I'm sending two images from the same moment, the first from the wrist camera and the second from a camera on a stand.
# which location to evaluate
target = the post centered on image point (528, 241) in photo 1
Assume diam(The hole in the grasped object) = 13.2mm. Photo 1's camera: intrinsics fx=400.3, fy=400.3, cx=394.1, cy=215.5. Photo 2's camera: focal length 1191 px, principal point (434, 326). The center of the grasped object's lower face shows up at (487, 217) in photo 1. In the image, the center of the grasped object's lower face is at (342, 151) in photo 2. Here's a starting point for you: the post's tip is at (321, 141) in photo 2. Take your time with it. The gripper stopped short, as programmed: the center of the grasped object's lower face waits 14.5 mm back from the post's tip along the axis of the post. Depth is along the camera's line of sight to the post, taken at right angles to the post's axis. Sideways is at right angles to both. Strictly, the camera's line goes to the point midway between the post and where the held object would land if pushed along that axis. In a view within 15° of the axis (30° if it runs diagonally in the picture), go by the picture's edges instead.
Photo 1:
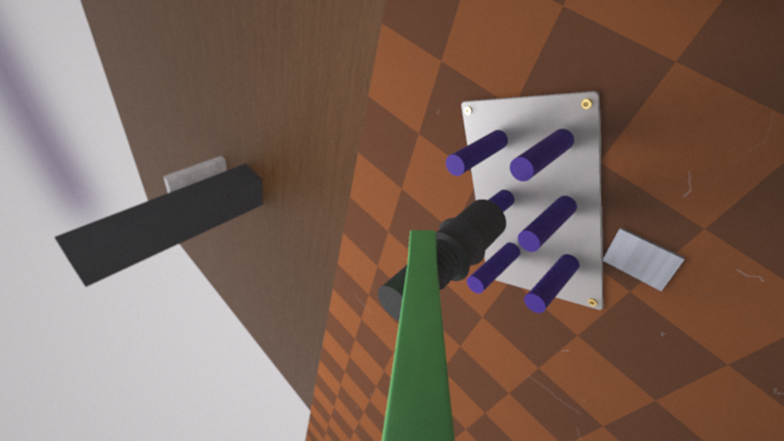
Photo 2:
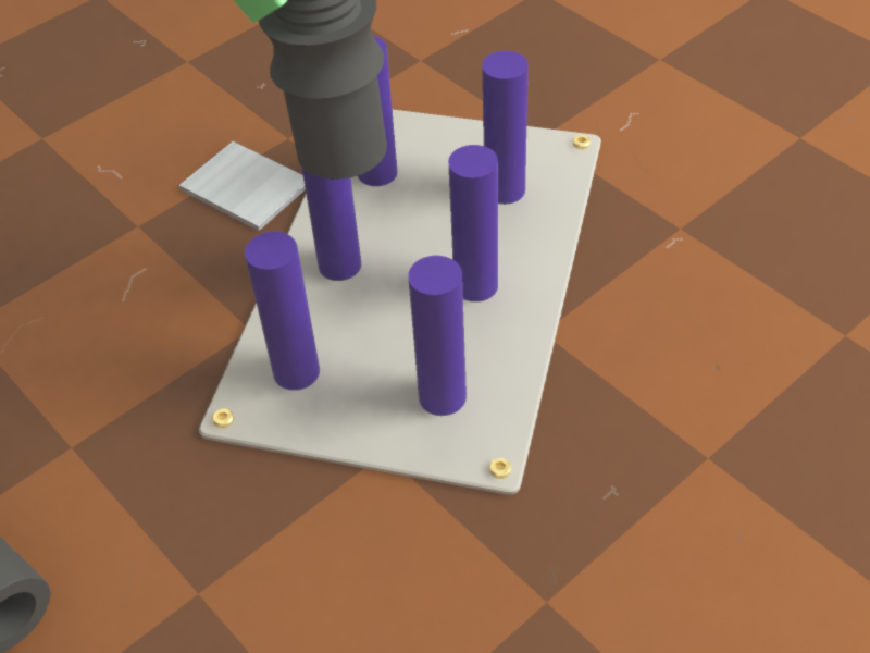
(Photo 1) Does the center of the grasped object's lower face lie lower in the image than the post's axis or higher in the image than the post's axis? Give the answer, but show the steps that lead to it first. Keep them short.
Leading end at (487, 217), post at (528, 241)
Gap along the axis ≈ 14.5 mm
Pushed straight on, it lands at (502, 205)
Its miss has a component of 43.9 px up in the image
Scale that way ≈ 1.99 px/mm
Offset = 43.9 / 1.99 = 22.1 mm
Answer: higher
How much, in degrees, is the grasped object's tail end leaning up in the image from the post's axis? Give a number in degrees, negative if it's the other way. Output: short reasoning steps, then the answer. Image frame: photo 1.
Leading end at (487, 217)
50 mm back along its center line: (427, 273)
If it were straight, that would be at (422, 268)
The difference has a component of 6.7 px down in the image
At about 2.41 px/mm, that's 6.7 / 2.41 = 2.8 mm
Its tail end leans asin(2.8 / 50) = 3° that way, so its leading end points up in the image
Answer: -3
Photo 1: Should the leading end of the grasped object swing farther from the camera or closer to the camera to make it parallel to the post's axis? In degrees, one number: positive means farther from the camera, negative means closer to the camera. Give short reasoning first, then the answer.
If it were straight, the grasped object would be seen about 43° from end-on
It's seen about 42° from end-on
Its tail end leans 43 - 42 = 1° closer to the camera, so its leading end points farther from the camera
Answer: -1
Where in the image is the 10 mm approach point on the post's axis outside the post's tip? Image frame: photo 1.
(518, 250)
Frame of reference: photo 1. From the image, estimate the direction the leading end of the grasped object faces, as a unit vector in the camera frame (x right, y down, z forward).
[0.64, -0.46, 0.61]
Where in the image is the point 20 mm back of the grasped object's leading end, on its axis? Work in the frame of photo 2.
(329, 79)
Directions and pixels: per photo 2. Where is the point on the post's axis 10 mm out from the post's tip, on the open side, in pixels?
(316, 109)
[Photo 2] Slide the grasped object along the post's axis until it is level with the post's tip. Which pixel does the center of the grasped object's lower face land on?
(348, 197)
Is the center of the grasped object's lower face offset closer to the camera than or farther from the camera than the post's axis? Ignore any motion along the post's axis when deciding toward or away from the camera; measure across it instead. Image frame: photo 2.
closer
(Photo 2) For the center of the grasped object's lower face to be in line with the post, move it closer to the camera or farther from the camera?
farther
